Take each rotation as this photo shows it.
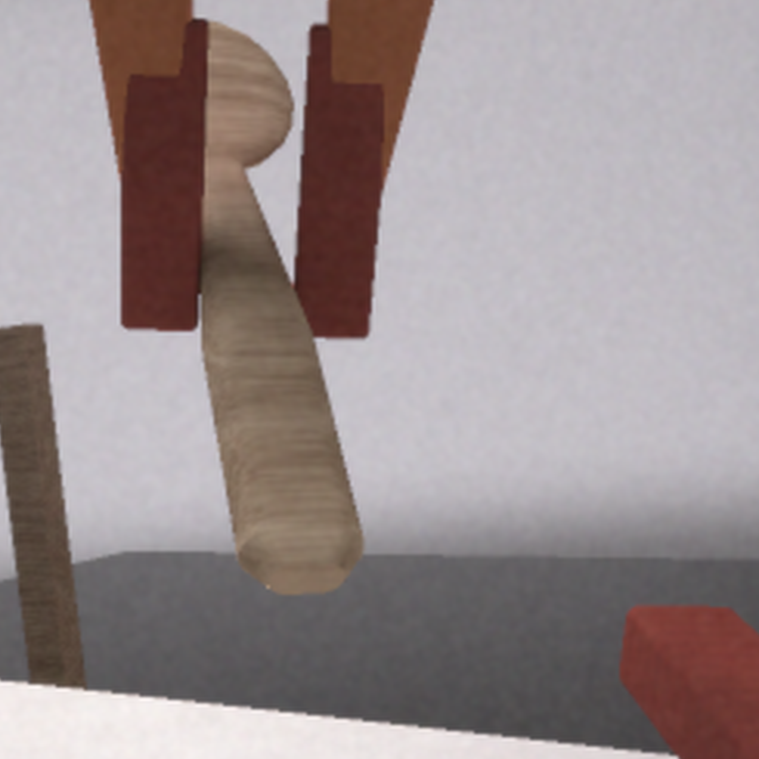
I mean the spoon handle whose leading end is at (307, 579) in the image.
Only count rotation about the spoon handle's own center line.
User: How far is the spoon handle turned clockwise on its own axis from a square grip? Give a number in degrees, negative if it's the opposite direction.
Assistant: 4
